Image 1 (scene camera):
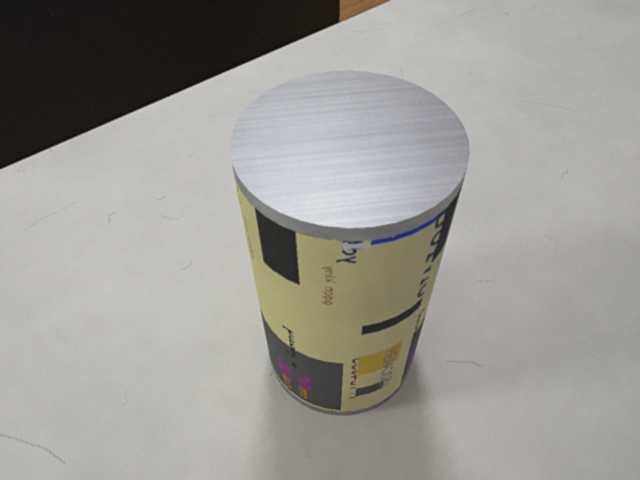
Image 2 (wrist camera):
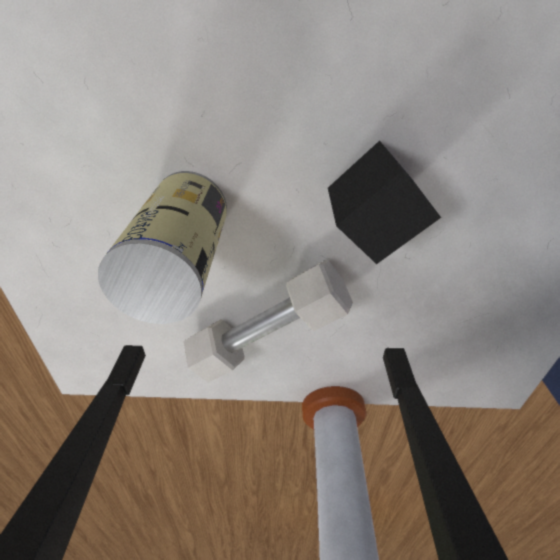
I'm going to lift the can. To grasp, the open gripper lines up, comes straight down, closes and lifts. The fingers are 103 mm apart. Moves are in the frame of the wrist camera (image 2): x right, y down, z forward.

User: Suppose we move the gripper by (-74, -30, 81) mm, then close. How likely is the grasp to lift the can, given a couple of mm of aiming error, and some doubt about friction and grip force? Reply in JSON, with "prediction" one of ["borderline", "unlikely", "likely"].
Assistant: {"prediction": "likely"}

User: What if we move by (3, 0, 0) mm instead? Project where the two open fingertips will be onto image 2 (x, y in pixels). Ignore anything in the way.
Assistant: (152, 350) and (390, 352)

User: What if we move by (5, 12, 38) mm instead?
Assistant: (181, 358) and (372, 360)

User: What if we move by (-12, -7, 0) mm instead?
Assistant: (117, 334) and (356, 336)

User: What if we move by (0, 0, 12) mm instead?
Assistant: (154, 345) and (375, 347)

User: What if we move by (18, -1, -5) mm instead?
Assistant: (182, 349) and (429, 351)

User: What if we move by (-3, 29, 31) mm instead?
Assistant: (161, 394) and (360, 397)

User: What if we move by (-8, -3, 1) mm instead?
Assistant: (127, 342) and (364, 345)

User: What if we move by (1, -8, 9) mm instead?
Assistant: (154, 328) and (379, 330)
